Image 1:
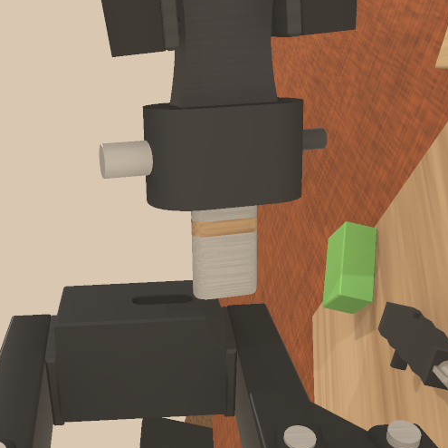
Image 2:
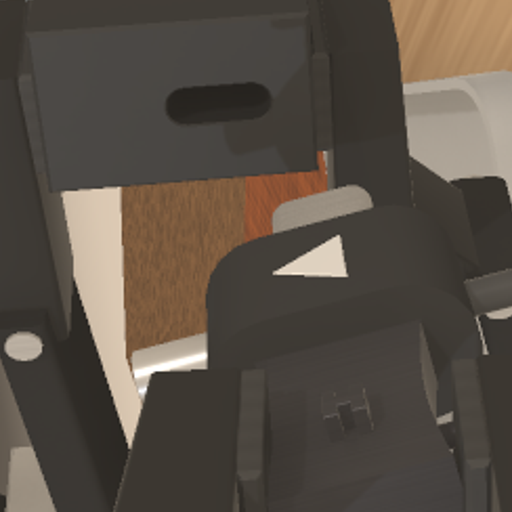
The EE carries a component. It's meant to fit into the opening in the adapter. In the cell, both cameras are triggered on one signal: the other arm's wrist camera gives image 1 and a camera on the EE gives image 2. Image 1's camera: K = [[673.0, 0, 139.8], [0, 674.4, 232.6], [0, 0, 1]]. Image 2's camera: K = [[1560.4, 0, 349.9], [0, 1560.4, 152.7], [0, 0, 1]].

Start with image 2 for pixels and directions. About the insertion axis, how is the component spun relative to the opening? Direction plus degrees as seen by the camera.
CCW 11°

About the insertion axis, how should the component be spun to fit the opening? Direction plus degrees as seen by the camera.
CW 11°

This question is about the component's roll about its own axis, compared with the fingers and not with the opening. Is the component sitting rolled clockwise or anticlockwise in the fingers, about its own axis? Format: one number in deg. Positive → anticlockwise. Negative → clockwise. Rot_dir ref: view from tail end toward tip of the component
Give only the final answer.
11

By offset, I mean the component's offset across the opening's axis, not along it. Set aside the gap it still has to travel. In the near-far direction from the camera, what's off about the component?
It's too far from the camera.

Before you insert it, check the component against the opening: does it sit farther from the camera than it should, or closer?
Farther

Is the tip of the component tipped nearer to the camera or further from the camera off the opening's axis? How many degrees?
Further, 1°

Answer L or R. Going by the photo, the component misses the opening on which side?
R

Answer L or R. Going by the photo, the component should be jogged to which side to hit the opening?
L

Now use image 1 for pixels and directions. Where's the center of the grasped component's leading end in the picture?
(225, 293)

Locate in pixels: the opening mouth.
(162, 299)

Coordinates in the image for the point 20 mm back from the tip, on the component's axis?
(223, 177)

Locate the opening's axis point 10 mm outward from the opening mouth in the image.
(161, 248)

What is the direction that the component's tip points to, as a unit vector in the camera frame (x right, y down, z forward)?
[0.04, 0.96, 0.26]

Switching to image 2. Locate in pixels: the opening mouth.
(219, 104)

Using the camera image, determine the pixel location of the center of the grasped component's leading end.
(321, 209)

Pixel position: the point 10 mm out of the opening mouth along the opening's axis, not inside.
(220, 146)

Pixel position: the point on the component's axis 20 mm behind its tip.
(336, 304)

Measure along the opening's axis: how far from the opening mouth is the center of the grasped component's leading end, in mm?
5.1 mm

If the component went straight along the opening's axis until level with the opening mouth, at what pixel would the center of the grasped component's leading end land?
(318, 187)

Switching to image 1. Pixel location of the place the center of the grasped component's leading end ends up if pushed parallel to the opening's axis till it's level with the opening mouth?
(225, 320)

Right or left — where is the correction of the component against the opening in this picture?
Left

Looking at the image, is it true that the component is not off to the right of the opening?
No
